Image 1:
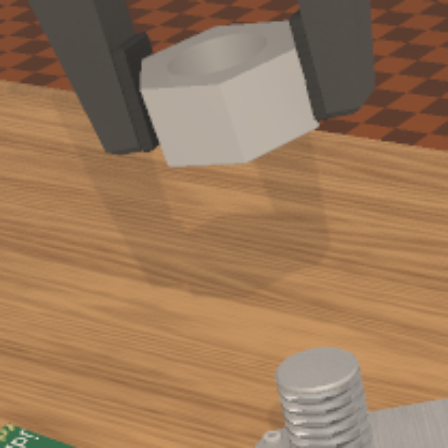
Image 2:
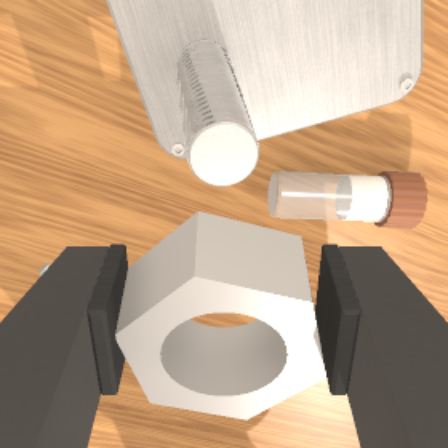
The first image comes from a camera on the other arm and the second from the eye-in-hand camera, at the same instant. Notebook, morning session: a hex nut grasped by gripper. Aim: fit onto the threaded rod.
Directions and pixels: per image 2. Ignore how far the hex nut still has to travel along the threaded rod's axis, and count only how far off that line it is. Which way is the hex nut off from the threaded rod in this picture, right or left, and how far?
Left, 4.6 mm

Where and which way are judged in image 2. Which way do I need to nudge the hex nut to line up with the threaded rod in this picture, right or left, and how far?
Right, 4.6 mm

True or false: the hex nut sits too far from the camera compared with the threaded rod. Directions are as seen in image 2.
False

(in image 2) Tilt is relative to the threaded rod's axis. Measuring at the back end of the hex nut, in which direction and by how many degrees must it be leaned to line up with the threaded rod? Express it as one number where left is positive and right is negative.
-6°

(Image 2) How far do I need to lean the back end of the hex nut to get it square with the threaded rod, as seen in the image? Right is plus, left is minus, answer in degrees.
6°
